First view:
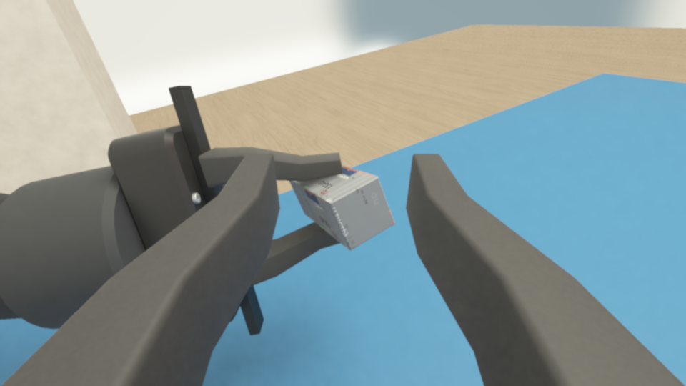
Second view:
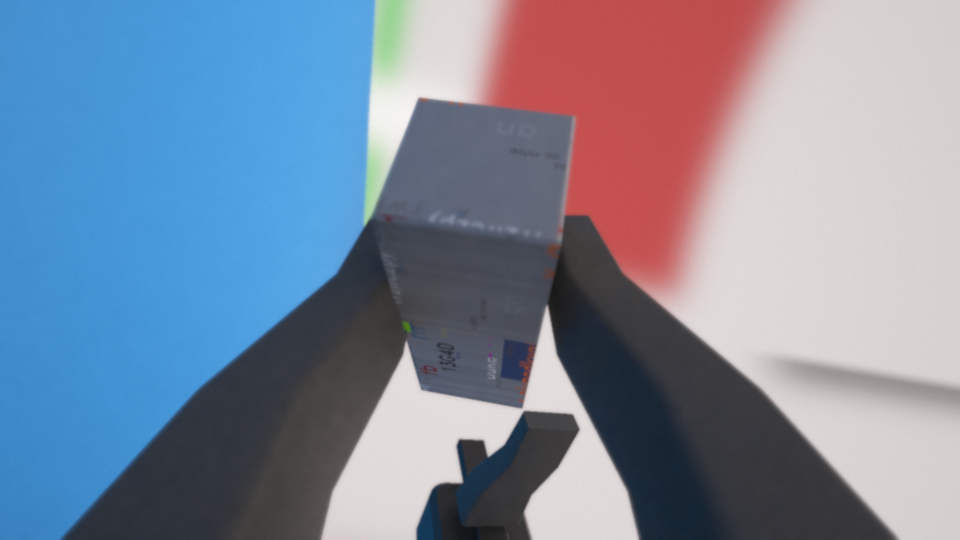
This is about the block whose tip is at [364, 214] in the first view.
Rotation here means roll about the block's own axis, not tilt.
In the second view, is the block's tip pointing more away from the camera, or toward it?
Away
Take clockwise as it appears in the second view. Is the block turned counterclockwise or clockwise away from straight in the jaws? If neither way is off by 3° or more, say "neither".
Clockwise
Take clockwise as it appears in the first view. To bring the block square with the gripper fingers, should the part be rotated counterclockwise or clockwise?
Clockwise
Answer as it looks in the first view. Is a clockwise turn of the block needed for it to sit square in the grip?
Yes
